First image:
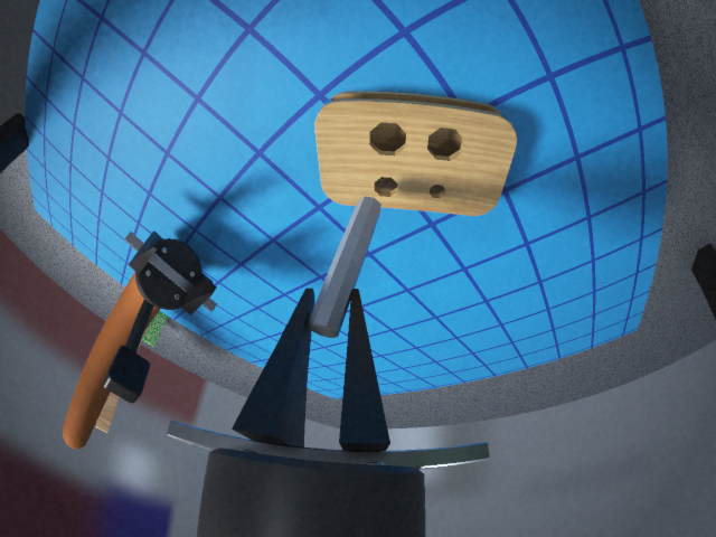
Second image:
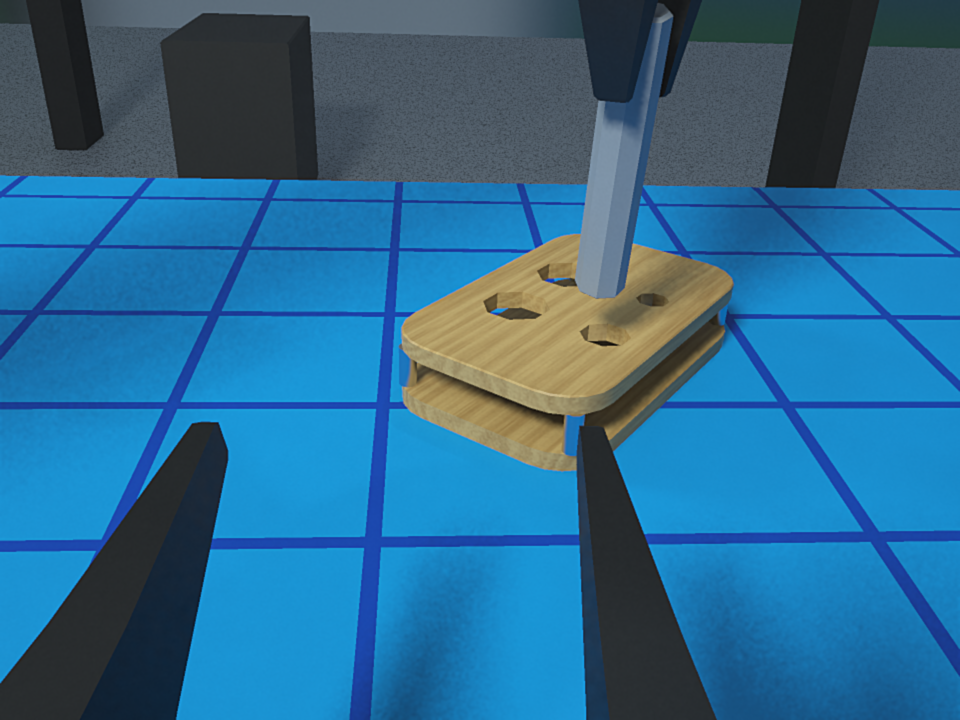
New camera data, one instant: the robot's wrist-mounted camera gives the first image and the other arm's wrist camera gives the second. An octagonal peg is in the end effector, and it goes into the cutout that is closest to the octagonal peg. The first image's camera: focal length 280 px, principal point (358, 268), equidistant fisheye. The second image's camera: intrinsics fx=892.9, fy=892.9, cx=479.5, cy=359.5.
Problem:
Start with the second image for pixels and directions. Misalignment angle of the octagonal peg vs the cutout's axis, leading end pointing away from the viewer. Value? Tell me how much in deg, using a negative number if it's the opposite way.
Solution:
12
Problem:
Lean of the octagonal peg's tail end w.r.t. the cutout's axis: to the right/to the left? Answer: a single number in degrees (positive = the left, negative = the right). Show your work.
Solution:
Leading end at (599, 286)
50 mm back along its center line: (627, 104)
If it were straight, that would be at (620, 89)
The difference has a component of 8.7 px to the right
At about 4.43 px/mm, that's 8.7 / 4.43 = 2.0 mm
Its tail end leans asin(2.0 / 50) = 2° that way, so its leading end points to the left
Final answer: -2
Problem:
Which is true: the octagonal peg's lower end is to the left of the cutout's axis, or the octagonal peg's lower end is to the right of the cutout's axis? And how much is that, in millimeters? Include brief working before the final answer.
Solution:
Leading end at (599, 286), cutout at (605, 334)
Gap along the axis ≈ 17.2 mm
Pushed straight in, it lands at (593, 344)
Its miss has a component of 11.0 px to the left
Scale that way ≈ 3.71 px/mm
Offset = 11.0 / 3.71 = 3.0 mm
Final answer: left, 3.0 mm
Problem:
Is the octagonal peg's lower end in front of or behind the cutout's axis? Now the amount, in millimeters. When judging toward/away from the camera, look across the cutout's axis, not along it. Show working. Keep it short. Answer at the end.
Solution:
The second image: leading end at (599, 286), cutout at (605, 334)
The first image: leading end at (370, 204), cutout at (385, 187)
Let g be the gap along the axis, d the offset away from the second image's camera, and s the offset to the right in the second image
s ≈ -3.0 mm
In the second image it looks 12.4 mm out along the axis: 0.89 g + 0.45 d = 12.4
In the first image it looks -7.3 mm across the axis (right is positive): 0.88 d + 0.47 s = -7.3
Solving: g = 17.3 mm, d = -6.7 mm
Final answer: in front, 6.7 mm
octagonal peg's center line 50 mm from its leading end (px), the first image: (339, 286)
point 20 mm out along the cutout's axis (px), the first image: (384, 208)
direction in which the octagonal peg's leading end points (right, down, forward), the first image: [0.28, -0.81, 0.51]
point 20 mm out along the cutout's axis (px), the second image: (612, 267)
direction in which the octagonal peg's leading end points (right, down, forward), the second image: [-0.04, 0.76, 0.65]
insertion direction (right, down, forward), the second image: [-0.03, 0.87, 0.48]
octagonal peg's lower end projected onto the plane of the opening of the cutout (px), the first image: (372, 186)
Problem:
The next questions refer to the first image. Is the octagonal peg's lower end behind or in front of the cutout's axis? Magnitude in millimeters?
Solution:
behind, 0.9 mm
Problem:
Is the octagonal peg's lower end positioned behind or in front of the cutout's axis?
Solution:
behind
